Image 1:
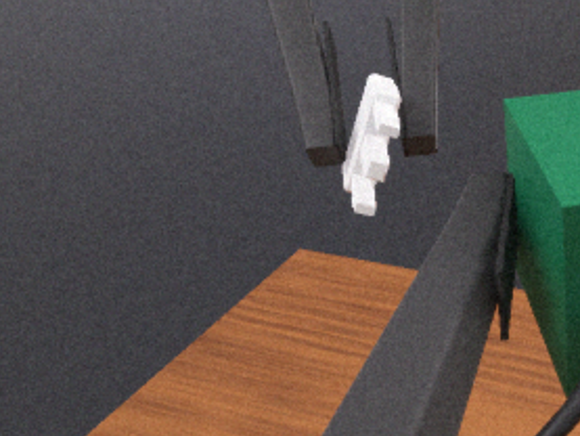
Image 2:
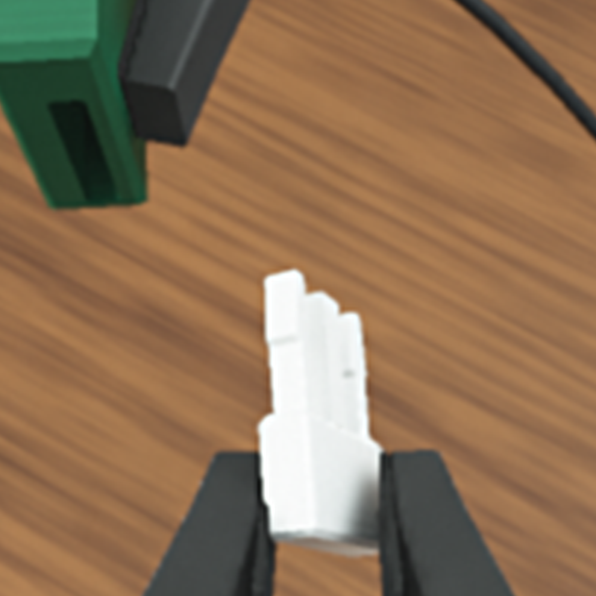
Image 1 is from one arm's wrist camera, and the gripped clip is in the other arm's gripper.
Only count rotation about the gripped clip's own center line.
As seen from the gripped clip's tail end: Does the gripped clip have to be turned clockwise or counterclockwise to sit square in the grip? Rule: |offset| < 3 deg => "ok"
Clockwise

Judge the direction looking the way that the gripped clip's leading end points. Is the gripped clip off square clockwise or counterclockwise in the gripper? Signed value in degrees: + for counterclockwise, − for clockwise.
24

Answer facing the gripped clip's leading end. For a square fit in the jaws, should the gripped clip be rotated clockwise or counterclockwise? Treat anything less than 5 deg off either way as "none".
Counterclockwise

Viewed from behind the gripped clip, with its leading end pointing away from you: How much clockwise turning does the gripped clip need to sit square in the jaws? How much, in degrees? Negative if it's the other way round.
24
